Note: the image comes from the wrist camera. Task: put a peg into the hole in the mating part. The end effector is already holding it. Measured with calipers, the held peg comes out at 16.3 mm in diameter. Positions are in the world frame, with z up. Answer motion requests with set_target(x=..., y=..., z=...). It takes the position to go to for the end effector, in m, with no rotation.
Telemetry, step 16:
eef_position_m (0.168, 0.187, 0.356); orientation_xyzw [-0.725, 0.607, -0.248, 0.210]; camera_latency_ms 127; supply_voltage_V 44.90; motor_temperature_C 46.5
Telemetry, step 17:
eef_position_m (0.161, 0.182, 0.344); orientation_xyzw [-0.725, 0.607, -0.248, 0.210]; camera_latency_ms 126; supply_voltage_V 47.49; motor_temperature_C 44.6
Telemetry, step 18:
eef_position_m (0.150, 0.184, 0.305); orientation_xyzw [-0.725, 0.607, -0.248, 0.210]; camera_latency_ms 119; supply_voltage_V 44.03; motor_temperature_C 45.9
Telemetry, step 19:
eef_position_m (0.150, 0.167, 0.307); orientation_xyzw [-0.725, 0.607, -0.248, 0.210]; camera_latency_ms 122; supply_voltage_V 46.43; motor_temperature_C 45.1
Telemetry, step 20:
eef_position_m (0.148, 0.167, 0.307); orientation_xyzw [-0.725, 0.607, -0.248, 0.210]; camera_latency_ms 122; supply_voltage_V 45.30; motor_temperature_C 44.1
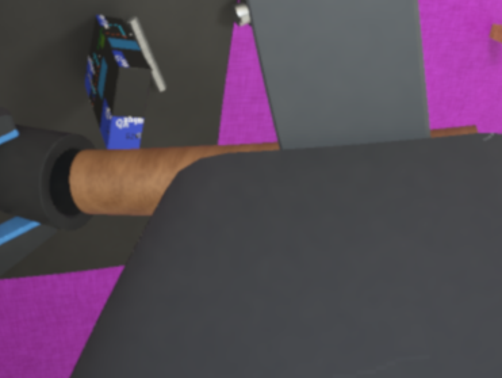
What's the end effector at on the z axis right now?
0.307 m

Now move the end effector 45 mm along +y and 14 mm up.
set_target(x=0.148, y=0.212, z=0.321)

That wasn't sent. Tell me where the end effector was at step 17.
(0.161, 0.182, 0.344)
